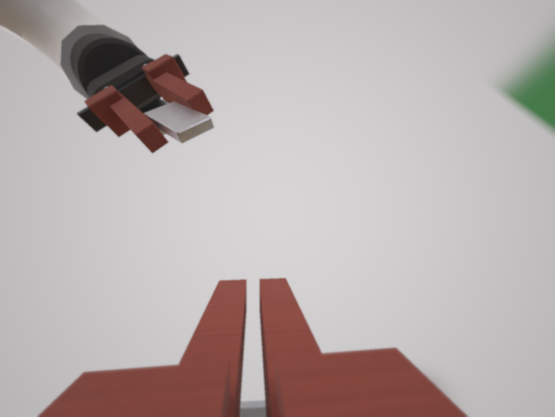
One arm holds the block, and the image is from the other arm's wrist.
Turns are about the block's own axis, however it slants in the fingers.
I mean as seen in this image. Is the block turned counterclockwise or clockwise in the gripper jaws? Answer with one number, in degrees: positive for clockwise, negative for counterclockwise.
12
